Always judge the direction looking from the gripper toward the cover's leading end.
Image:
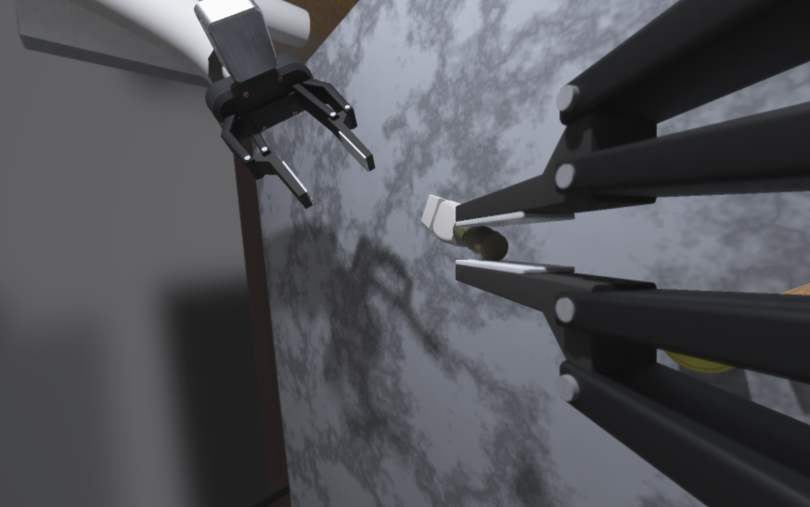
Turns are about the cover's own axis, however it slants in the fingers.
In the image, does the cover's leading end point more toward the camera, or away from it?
away
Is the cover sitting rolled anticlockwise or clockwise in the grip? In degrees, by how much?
16° clockwise
